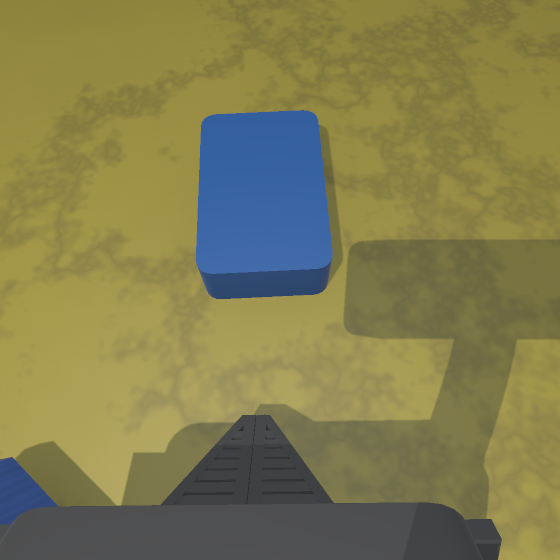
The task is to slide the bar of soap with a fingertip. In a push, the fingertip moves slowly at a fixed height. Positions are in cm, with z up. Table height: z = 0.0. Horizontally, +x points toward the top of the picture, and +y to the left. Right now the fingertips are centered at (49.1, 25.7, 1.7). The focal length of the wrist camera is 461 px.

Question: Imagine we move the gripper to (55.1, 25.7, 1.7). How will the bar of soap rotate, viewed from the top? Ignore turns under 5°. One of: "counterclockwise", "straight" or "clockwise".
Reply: straight

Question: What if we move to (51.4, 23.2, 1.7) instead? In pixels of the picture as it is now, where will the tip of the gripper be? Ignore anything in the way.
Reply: (329, 352)
